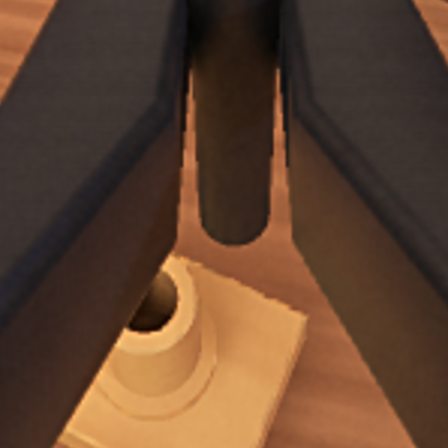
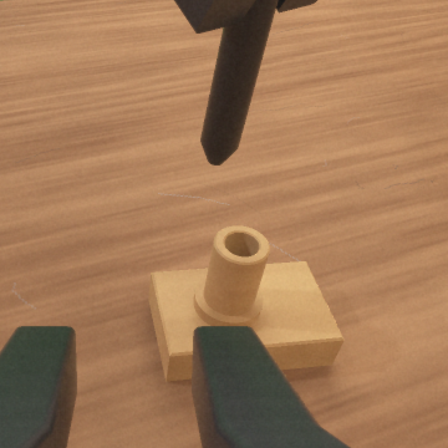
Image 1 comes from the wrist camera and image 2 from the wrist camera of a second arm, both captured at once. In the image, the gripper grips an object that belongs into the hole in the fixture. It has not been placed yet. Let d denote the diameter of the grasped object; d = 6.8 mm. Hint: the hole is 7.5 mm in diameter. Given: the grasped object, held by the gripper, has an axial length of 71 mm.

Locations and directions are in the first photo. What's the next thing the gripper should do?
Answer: Tilt the object's rear end 4° closer to the camera, pivoting on its tip. Shift the object 10.0 mm left and 3.3 mm farther from the camera. Then guide it straight in.

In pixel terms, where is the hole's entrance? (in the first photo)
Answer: x=146, y=297

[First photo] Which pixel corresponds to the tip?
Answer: x=234, y=231

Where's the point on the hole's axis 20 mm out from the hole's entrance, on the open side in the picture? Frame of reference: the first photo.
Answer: x=133, y=228

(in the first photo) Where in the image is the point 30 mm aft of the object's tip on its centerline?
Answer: x=234, y=52

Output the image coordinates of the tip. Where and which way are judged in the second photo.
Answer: x=215, y=160

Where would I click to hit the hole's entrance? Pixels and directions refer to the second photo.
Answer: x=242, y=243

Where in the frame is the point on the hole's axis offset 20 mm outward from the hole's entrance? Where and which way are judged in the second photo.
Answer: x=261, y=167

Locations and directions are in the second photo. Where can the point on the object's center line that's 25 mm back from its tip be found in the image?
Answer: x=247, y=26

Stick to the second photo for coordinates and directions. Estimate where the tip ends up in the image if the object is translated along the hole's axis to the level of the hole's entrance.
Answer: x=198, y=255

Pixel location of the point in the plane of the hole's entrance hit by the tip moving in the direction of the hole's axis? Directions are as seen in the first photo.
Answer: x=234, y=316

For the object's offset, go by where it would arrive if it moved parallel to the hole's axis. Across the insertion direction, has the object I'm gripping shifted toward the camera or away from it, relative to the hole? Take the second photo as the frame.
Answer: It has shifted toward the camera.

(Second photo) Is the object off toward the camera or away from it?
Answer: toward
